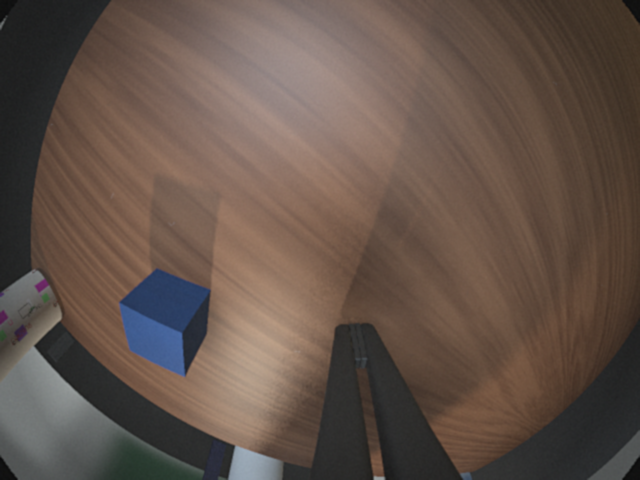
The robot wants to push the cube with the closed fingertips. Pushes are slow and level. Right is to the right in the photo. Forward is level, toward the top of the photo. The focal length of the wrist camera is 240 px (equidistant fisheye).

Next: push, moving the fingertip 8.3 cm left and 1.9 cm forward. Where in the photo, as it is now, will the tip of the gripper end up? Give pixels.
(182, 290)

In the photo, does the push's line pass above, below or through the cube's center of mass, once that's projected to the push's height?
Above it

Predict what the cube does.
It slides, and turns counterclockwise by about 50° (seen from above).
